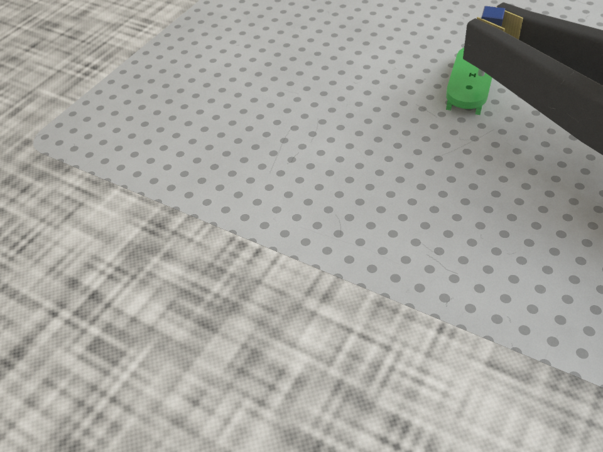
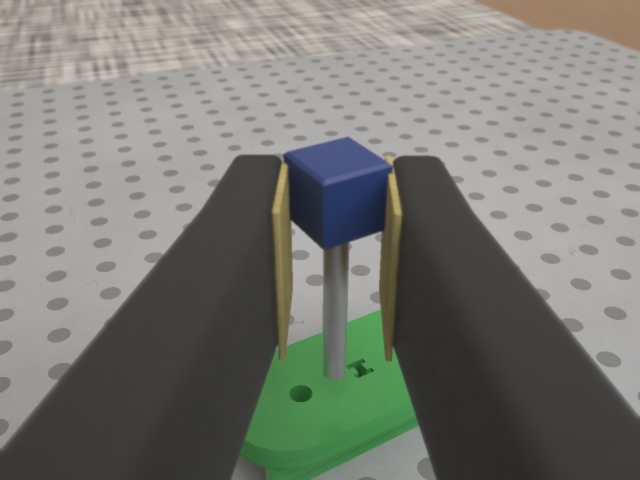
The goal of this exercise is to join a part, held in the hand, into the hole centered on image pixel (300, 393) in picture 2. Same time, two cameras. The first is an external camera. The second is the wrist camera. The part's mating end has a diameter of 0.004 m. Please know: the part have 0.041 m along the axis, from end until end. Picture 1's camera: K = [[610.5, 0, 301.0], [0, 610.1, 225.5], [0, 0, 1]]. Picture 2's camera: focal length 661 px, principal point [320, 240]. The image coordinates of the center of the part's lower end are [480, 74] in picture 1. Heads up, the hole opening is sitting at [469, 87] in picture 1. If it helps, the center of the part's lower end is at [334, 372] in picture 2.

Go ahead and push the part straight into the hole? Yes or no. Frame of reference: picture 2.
No. Shift the part 6 mm left and 3 mm farther from the camera. Then guide it straight in.
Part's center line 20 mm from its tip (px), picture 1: [486, 45]
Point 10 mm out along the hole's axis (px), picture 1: [471, 73]
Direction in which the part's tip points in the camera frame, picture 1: [0.05, 0.65, 0.76]
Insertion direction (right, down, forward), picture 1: [0.06, 0.65, 0.76]
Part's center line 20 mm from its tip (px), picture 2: [335, 278]
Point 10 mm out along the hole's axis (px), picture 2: [299, 352]
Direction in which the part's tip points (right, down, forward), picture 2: [0.00, 0.84, 0.54]
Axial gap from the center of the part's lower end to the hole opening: 8 mm
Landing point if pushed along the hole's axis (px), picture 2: [334, 403]
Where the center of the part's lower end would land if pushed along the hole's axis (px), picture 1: [478, 84]

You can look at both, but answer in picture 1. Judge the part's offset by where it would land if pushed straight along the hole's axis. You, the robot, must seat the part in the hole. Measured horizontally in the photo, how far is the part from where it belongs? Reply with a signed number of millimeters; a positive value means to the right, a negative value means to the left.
+5 mm

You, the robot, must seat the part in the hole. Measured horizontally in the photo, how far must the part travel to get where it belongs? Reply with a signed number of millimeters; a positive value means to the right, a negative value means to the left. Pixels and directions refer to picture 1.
-5 mm

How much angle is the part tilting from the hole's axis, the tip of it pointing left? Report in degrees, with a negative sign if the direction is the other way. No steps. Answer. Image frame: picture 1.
0
